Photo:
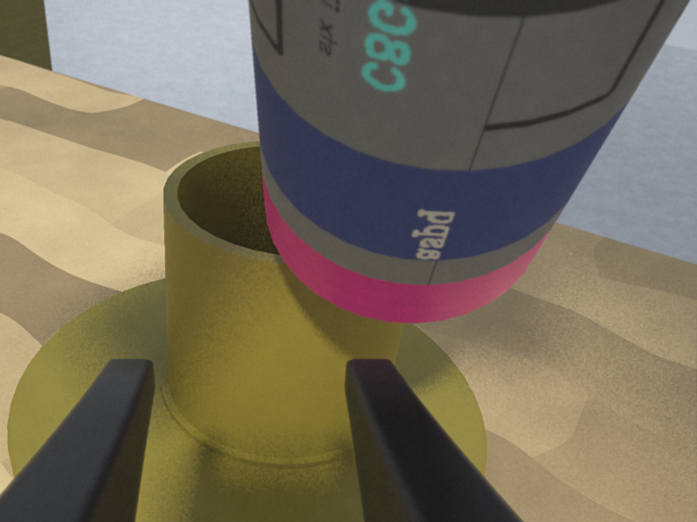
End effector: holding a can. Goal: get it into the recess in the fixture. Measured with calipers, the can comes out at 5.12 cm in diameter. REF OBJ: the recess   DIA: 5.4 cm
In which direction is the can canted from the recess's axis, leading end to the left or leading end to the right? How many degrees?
right, 1°
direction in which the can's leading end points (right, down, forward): [0.06, 0.40, 0.92]
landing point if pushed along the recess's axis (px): (389, 263)
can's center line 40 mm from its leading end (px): (439, 38)
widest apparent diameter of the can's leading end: 255 px
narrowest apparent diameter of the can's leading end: 211 px
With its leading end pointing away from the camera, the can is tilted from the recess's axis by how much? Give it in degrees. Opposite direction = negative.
29
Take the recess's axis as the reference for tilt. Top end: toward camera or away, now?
toward
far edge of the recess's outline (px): (307, 147)
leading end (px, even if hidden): (401, 203)
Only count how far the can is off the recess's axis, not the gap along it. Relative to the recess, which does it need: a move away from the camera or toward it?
away
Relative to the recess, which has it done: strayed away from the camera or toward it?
toward
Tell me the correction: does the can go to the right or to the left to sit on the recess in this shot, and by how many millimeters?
To the left, 21.8 millimeters
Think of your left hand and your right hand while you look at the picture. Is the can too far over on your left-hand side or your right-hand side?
It's too far over on the right-hand side.
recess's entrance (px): (295, 194)
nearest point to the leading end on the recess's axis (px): (301, 139)
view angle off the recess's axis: 63°
